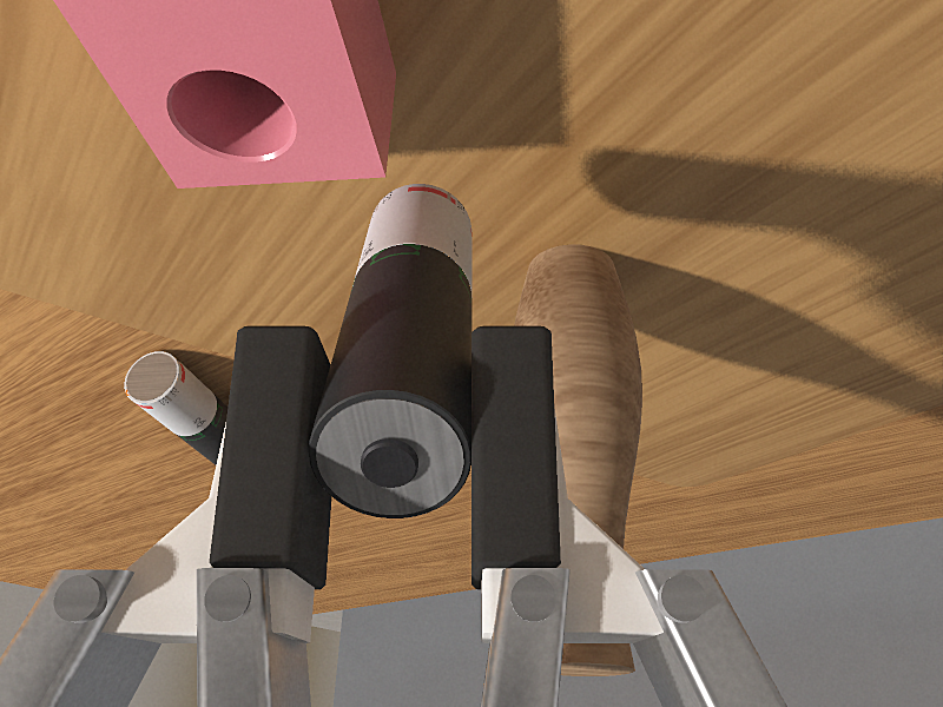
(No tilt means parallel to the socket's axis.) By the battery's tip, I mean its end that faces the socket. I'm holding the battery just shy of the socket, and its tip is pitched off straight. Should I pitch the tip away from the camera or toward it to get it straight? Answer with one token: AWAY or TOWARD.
TOWARD

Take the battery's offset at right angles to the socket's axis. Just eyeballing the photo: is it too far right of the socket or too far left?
It's too far right.

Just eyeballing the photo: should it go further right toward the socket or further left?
It should go further left.

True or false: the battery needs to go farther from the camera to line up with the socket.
False

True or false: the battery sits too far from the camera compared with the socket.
True

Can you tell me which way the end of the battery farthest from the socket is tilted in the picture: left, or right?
Left

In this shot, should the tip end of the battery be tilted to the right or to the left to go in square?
It should be tilted to the left.

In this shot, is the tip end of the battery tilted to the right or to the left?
It's tilted to the right.
